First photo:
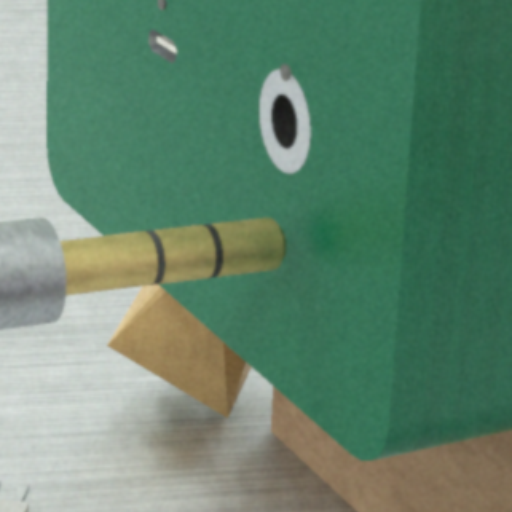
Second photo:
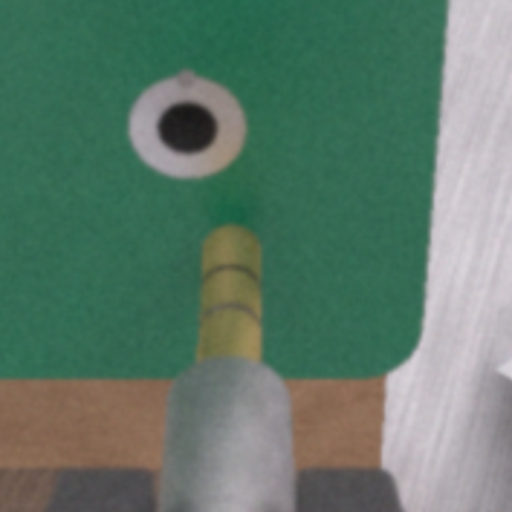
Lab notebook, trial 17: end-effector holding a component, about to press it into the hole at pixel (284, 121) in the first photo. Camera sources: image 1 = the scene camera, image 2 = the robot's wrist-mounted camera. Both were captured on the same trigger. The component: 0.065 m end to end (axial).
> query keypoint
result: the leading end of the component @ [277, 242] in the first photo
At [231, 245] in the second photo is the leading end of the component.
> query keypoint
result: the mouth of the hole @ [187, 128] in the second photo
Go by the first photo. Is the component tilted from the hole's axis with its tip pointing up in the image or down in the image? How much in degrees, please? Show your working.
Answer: Tip at [277, 242]
30 mm back along its center line: [46, 270]
If it were straight, that would be at [46, 279]
The difference has a component of 8.9 px up in the image
At about 8.78 px/mm, that's 8.9 / 8.78 = 1.0 mm
Its tail end leans asin(1.0 / 30) = 2° that way, so its tip points down in the image
Final answer: down, 2°

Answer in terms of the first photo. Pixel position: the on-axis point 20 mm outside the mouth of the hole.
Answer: [134, 140]

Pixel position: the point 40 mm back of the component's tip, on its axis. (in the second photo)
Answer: [227, 472]

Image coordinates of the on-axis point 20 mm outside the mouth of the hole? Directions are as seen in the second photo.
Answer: [181, 227]

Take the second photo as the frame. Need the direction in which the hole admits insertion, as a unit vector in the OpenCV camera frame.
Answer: [0.02, -0.57, 0.82]

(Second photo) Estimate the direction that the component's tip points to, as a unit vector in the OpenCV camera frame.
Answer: [0.03, -0.54, 0.84]

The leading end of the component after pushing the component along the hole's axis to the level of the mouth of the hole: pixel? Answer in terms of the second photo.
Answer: [231, 231]

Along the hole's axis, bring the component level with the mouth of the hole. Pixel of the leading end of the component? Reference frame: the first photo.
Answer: [298, 239]
